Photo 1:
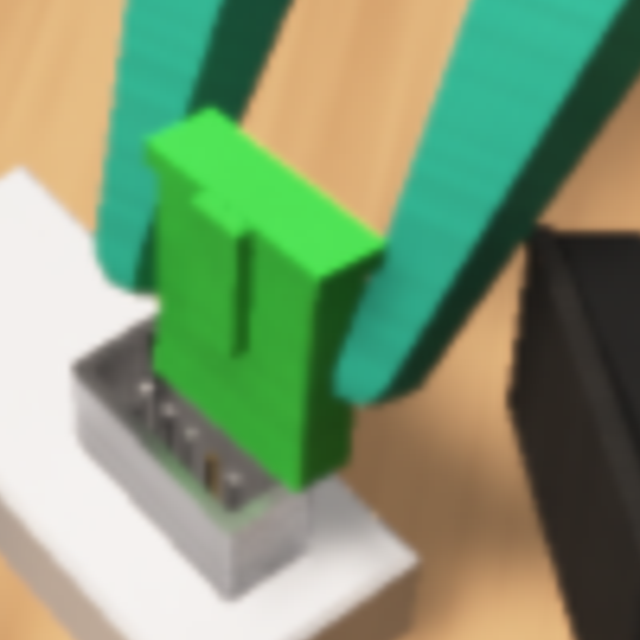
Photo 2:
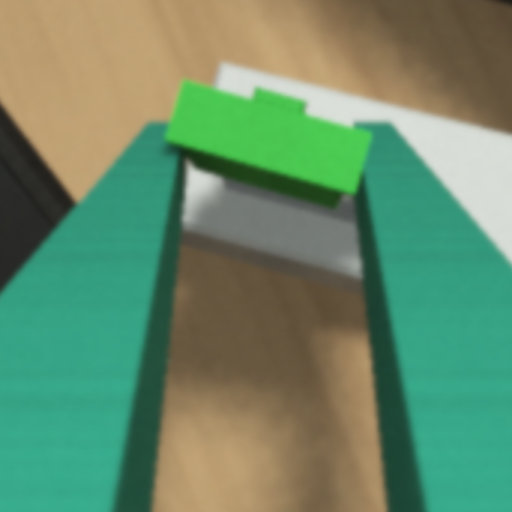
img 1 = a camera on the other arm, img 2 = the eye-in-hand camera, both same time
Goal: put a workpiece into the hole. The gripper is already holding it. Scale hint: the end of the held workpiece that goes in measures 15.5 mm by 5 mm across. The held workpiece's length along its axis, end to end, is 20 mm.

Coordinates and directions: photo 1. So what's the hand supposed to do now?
Tilt the workpiece's rear end 2° to the left and 10° toward the viewer, pivoting on its leading end. Shift the workpiece 4.1 mm to the left and 0.7 mm away from the viewer. Then slide it straight in.
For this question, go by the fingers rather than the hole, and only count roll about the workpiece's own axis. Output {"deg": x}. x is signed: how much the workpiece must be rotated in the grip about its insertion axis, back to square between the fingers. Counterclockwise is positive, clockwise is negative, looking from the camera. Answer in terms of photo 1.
{"deg": 16}
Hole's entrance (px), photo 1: x=189, y=420
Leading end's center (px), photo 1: x=250, y=417
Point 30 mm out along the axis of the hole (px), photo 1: x=182, y=114
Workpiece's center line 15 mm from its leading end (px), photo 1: x=260, y=246
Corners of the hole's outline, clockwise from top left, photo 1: x=89, y=368, x=150, y=330, x=293, y=474, x=231, y=515
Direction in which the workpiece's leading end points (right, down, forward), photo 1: [-0.01, 0.73, 0.68]
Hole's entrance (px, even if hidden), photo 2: x=308, y=152
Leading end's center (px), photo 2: x=270, y=166
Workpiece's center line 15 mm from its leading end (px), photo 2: x=269, y=144
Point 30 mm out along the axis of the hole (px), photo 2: x=289, y=37
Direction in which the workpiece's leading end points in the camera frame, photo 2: [0.01, 0.11, 0.99]
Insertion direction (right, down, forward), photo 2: [0.08, 0.27, 0.96]
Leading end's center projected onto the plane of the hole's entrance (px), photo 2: x=271, y=170
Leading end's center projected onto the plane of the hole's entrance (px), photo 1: x=250, y=427
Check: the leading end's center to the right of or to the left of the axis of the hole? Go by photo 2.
Left
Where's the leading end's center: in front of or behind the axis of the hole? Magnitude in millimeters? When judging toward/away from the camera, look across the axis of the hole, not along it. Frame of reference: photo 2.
In front, 1.0 mm
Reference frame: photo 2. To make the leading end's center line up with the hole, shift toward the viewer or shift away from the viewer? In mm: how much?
Away, 1.0 mm
